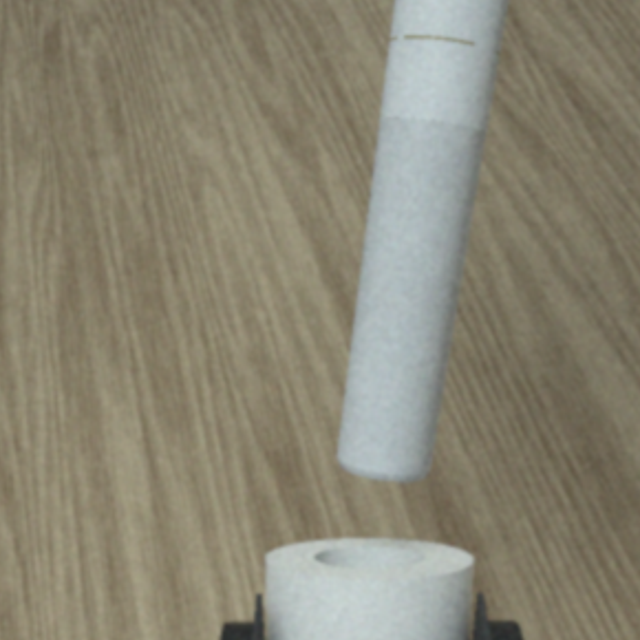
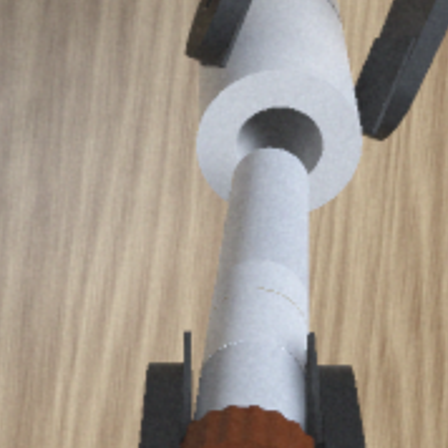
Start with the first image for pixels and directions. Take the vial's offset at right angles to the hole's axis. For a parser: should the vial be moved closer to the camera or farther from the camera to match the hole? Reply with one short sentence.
It should be moved closer to the camera.
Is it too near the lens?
No
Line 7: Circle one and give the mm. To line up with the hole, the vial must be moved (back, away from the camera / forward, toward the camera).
Forward, toward the camera, 0.8 mm
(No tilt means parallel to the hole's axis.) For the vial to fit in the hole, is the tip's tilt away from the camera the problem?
Yes
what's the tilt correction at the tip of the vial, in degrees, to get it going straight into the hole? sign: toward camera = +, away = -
+6°
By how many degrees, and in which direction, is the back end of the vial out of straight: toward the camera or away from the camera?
6°, toward the camera
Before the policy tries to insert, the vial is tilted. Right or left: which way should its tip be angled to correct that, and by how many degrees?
Right, 7 degrees
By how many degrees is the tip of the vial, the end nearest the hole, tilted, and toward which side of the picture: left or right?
7° to the left
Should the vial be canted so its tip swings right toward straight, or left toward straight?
Right
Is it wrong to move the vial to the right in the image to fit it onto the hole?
Yes
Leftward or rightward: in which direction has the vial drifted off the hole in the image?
Rightward
